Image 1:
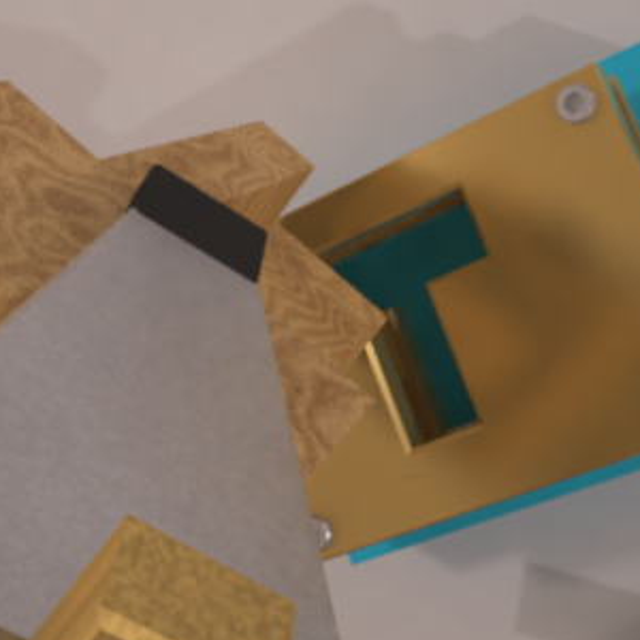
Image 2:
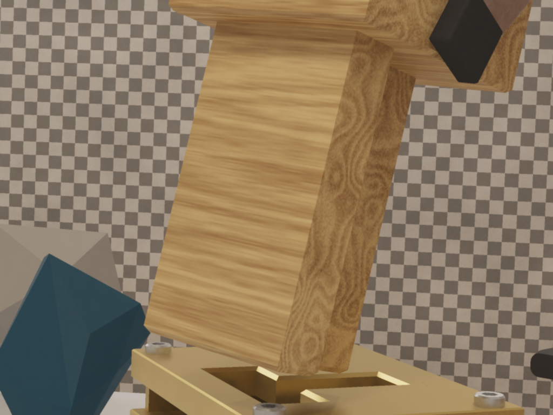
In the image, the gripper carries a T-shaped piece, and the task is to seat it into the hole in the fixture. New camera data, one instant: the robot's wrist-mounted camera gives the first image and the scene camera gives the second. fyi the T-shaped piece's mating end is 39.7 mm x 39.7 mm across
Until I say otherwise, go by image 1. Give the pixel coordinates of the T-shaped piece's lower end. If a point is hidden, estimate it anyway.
(285, 272)
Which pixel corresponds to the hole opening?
(403, 332)
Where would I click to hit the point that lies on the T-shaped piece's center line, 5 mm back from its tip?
(275, 279)
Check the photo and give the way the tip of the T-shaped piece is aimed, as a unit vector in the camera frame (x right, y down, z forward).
[0.30, -0.18, 0.93]
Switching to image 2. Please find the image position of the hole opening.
(314, 381)
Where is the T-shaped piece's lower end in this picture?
(267, 359)
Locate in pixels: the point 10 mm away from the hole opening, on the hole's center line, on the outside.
(316, 339)
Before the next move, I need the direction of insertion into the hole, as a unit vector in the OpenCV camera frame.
[-0.04, 1.00, 0.06]
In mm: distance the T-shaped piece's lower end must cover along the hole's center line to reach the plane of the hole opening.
8.3 mm
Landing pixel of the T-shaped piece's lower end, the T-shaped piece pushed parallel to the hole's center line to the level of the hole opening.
(266, 397)
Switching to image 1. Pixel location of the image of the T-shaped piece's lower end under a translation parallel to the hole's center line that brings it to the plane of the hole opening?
(306, 271)
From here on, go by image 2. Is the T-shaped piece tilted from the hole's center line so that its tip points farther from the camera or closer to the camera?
Closer
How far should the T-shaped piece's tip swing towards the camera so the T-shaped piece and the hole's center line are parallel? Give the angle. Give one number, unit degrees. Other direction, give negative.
-6
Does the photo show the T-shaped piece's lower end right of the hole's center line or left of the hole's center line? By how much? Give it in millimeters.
10.7 mm left
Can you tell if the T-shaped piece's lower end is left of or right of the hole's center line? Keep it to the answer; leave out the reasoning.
Left
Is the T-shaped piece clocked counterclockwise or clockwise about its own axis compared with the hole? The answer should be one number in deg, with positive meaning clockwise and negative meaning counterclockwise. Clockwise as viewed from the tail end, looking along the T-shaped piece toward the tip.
-25
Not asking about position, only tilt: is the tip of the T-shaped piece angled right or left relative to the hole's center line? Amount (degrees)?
11° left
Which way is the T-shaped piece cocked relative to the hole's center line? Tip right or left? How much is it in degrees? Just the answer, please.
11° left
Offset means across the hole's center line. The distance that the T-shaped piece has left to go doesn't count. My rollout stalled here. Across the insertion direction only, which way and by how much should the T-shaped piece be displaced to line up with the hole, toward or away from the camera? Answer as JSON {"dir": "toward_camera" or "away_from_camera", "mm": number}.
{"dir": "away_from_camera", "mm": 19.9}
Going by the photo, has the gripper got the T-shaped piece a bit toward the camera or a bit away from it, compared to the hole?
A bit toward the camera, 19.9 mm.
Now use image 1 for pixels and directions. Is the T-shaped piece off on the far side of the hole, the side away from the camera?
Yes
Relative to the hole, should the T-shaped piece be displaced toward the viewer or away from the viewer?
Toward the viewer
